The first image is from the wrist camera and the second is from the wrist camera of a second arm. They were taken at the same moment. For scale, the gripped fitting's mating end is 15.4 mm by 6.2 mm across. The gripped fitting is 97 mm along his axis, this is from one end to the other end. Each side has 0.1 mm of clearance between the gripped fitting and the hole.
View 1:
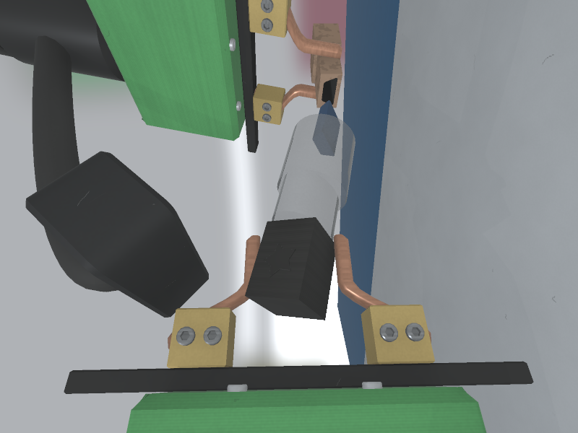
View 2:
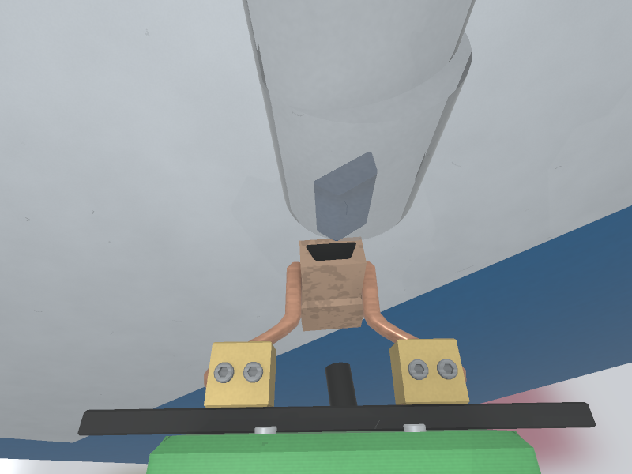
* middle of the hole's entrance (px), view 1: x=329, y=91
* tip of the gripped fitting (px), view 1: x=329, y=113
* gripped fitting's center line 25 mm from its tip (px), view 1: x=321, y=150
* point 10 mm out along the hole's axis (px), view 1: x=330, y=105
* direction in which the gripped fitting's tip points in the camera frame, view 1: [0.21, -0.84, 0.49]
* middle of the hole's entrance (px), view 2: x=331, y=251
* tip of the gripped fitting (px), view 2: x=345, y=225
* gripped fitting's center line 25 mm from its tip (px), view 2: x=351, y=165
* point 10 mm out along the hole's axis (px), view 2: x=332, y=229
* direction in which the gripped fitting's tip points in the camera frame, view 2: [0.03, 0.45, 0.89]
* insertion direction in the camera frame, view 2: [0.02, 0.64, 0.77]
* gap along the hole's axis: 11.6 mm
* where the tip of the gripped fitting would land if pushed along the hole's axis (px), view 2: x=343, y=251
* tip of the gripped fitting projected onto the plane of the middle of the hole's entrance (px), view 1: x=327, y=97

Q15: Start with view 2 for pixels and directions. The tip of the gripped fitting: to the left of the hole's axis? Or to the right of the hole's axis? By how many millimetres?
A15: 3.5 mm right

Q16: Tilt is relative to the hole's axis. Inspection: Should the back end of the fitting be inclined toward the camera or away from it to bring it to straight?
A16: The back end should be inclined 14° away from the camera.

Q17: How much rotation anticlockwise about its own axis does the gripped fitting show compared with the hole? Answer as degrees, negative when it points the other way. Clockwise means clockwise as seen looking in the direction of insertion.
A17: +29

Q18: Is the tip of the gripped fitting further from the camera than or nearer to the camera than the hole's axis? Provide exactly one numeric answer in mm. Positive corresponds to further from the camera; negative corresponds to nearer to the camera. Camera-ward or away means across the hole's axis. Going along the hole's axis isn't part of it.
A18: +0.4

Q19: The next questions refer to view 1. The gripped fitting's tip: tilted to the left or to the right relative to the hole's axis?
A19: right

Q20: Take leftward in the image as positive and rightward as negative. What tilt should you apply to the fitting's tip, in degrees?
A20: 13°
